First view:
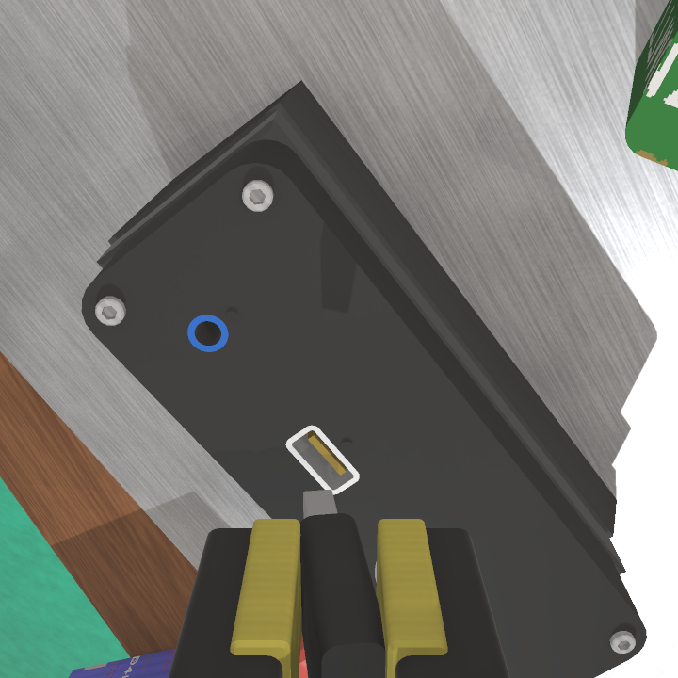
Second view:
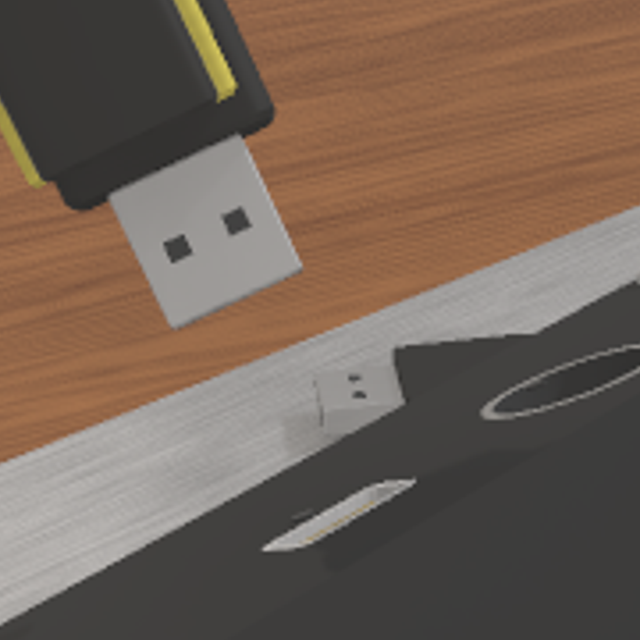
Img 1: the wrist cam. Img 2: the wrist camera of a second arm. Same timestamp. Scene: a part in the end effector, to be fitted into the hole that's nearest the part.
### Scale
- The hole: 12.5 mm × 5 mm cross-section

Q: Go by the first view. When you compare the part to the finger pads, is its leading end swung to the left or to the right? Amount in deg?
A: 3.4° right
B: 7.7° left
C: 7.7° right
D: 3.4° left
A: B

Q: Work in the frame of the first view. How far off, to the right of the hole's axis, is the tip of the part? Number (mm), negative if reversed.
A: -0.5

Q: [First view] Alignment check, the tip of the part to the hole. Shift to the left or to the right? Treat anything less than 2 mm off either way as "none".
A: none

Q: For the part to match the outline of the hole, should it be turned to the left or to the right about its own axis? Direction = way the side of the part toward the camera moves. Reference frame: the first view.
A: Left

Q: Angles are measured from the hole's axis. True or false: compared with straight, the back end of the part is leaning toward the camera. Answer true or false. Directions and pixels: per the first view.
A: true

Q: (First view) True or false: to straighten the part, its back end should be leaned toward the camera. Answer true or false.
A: false

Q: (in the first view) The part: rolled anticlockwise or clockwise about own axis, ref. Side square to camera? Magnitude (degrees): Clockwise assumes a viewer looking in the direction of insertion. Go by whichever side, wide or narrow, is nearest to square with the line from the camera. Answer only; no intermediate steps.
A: Clockwise, 8.9°

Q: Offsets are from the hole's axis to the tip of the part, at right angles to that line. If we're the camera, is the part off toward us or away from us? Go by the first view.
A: toward us

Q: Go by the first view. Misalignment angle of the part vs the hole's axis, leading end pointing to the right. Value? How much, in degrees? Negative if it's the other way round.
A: -7.4

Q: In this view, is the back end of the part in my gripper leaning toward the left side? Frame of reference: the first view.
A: No
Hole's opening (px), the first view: (323, 460)
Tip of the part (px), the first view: (317, 523)
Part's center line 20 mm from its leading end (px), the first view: (334, 605)
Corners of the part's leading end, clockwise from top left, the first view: (302, 490), (331, 488), (332, 554), (304, 557)
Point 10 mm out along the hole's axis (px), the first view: (322, 492)
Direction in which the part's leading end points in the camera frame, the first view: [-0.13, -0.33, 0.93]
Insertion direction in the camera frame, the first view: [0.00, -0.40, 0.92]
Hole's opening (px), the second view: (340, 514)
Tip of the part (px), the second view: (238, 300)
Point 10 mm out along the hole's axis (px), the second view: (297, 407)
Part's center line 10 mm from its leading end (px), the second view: (185, 188)
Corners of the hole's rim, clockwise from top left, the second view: (270, 546), (372, 488), (408, 483), (305, 543)
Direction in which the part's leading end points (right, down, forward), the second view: [0.42, 0.89, 0.18]
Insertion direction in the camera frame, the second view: [0.34, 0.89, 0.31]
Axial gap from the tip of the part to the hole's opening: 20.1 mm
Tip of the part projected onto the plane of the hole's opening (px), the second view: (327, 521)
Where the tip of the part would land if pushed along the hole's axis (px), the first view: (320, 454)

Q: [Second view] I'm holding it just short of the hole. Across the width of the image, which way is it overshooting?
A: To the left.

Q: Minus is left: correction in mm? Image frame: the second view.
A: 1.2 mm

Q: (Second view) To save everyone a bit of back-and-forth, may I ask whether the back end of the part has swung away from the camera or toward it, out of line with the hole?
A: Away

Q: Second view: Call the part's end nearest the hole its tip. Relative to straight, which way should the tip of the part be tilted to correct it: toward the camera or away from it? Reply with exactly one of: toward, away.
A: away
